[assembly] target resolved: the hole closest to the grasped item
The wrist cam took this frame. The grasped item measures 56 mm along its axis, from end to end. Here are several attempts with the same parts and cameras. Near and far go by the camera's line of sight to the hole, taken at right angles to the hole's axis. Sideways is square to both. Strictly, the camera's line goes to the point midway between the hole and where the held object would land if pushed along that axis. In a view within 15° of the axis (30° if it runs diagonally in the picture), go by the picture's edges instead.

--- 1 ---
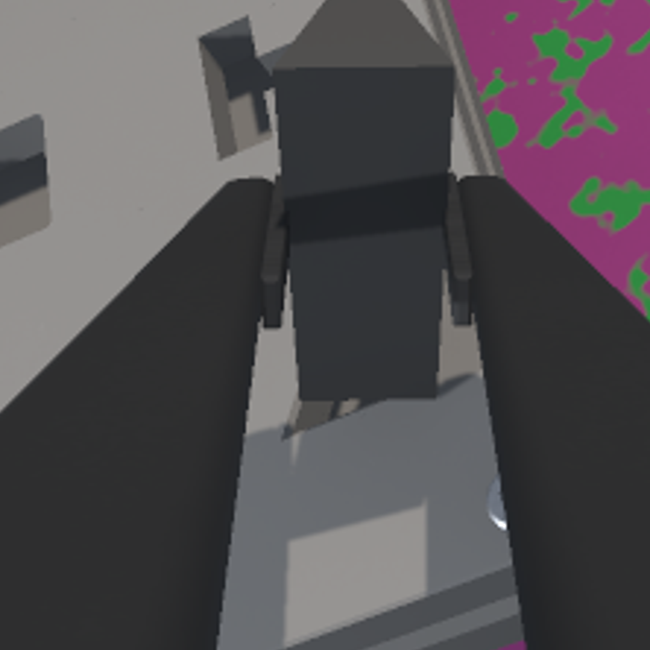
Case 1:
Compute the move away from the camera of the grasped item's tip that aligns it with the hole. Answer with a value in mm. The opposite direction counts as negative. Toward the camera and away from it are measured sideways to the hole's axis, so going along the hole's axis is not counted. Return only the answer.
3
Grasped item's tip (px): (367, 364)
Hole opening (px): (347, 369)
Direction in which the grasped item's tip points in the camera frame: [0.00, 0.64, 0.77]

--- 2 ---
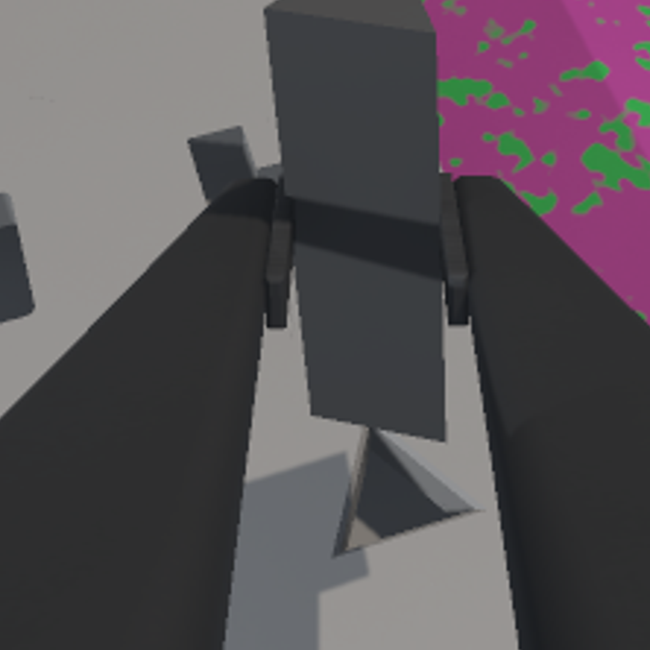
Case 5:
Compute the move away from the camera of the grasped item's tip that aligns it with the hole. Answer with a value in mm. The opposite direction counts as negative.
-2
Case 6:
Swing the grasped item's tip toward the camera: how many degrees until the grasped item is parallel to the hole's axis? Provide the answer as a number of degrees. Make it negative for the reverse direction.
-9
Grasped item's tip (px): (388, 396)
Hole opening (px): (395, 491)
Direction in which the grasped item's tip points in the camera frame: [0.04, 0.75, 0.66]

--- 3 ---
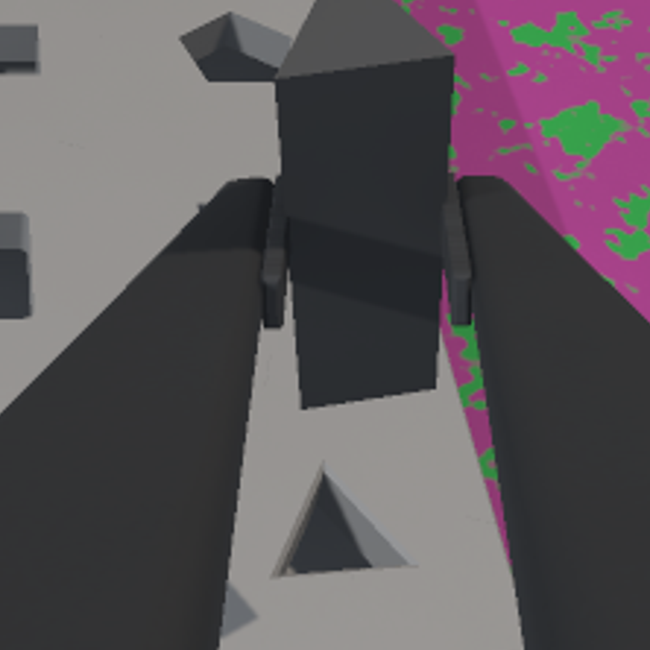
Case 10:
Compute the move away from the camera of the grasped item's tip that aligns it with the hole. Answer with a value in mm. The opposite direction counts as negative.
1
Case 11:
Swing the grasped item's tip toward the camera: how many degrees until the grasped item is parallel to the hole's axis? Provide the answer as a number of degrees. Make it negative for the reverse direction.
13
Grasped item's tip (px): (362, 364)
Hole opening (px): (338, 533)
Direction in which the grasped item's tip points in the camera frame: [0.00, 0.64, 0.77]

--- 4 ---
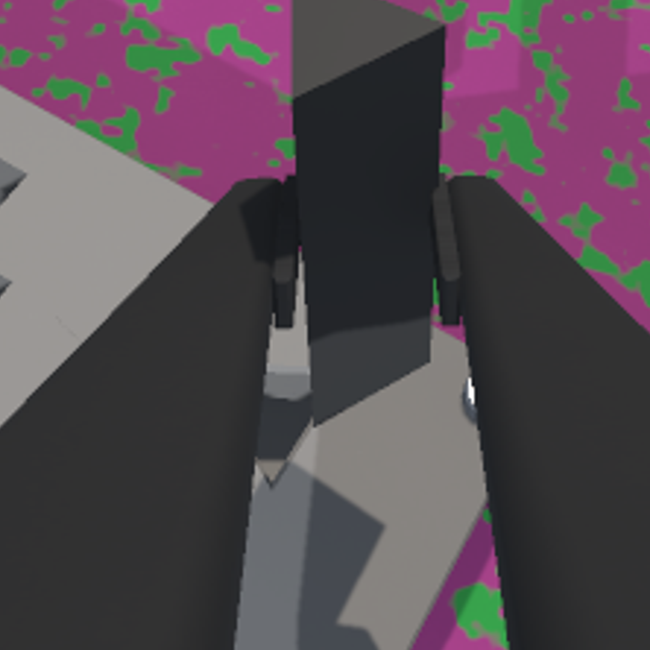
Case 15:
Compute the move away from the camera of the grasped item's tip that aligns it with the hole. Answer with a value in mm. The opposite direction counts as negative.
2
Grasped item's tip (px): (352, 364)
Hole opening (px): (273, 405)
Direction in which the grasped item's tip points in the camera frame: [0.00, 0.64, 0.77]

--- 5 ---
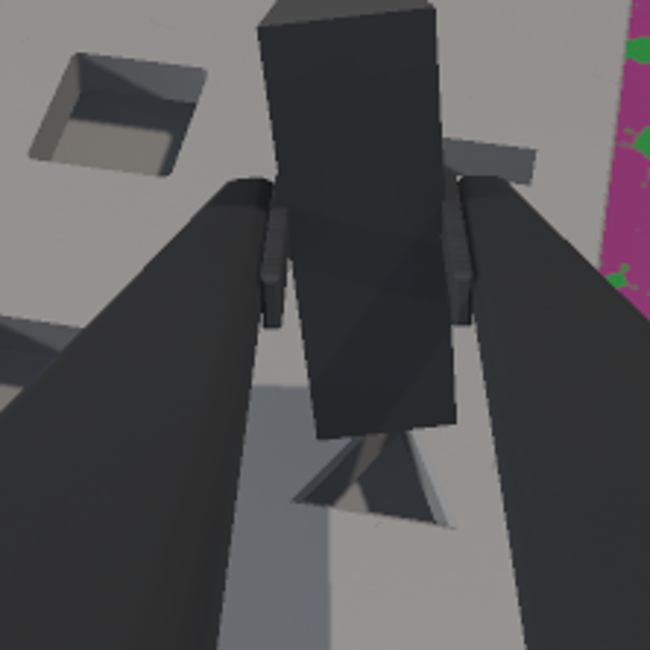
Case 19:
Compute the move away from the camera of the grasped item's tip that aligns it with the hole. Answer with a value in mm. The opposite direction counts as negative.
-3
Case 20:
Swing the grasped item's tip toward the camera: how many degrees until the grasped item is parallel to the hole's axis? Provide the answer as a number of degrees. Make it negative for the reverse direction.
-6
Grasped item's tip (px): (383, 400)
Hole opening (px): (383, 471)
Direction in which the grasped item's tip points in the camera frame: [0.07, 0.76, 0.65]

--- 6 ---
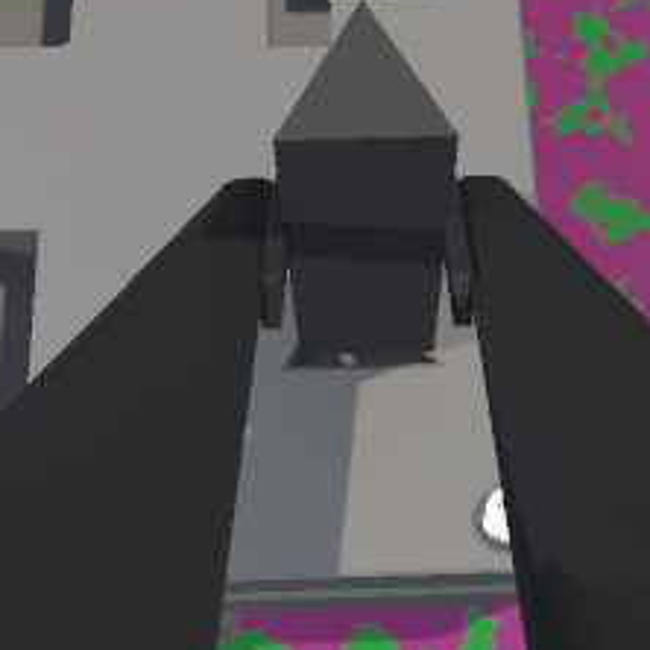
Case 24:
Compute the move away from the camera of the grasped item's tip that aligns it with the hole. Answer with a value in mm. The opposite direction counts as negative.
0
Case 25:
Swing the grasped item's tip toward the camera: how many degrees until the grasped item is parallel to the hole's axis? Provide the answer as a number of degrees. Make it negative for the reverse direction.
0
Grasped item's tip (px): (365, 316)
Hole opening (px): (364, 321)
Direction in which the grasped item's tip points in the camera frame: [0.00, 0.47, 0.88]

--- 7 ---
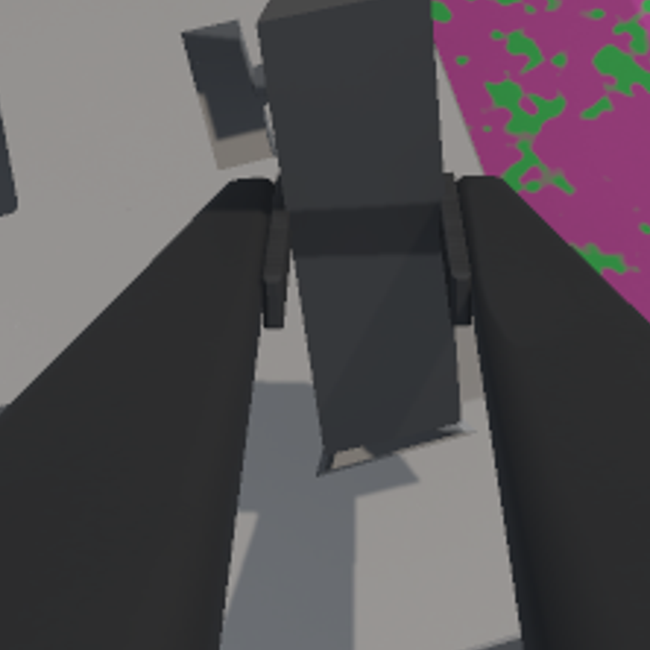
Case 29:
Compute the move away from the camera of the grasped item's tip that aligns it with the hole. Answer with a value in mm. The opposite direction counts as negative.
3
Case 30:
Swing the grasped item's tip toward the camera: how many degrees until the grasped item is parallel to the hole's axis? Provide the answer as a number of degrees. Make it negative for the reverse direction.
-17
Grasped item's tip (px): (384, 408)
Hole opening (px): (383, 410)
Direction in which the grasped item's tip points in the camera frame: [0.08, 0.78, 0.62]

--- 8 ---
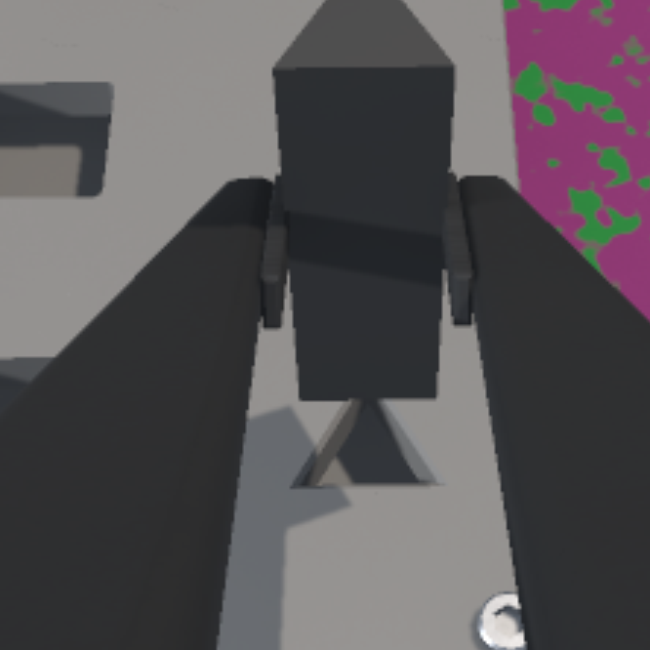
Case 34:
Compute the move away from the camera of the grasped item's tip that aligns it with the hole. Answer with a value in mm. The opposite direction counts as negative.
0
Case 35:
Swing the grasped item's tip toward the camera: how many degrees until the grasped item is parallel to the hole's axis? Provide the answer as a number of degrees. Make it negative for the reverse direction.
0
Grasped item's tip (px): (367, 364)
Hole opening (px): (368, 444)
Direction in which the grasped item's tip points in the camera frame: [0.00, 0.64, 0.77]
